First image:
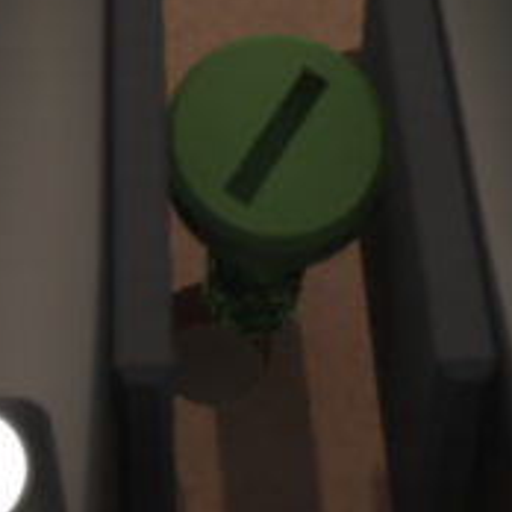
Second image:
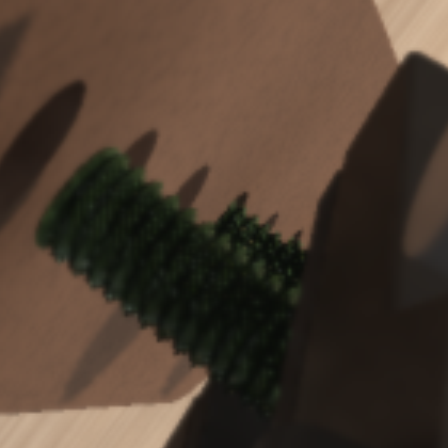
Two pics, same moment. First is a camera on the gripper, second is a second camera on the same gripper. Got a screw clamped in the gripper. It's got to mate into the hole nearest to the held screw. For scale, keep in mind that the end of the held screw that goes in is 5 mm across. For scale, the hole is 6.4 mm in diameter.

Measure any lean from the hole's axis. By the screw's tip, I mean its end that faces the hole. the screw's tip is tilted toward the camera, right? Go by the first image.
no

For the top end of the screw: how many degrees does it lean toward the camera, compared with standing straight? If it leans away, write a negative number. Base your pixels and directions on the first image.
+2.0°

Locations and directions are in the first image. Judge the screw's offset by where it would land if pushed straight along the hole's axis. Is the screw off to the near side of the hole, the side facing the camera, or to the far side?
far

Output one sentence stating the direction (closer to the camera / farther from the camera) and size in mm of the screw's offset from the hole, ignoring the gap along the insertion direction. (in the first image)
The screw is 2.4 mm farther from the camera.

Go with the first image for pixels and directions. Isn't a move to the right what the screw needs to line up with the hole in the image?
No

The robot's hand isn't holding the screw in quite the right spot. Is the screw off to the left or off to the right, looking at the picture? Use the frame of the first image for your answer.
It's off to the right.

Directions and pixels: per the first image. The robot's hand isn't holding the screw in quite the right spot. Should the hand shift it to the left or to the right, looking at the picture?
It should shift it to the left.
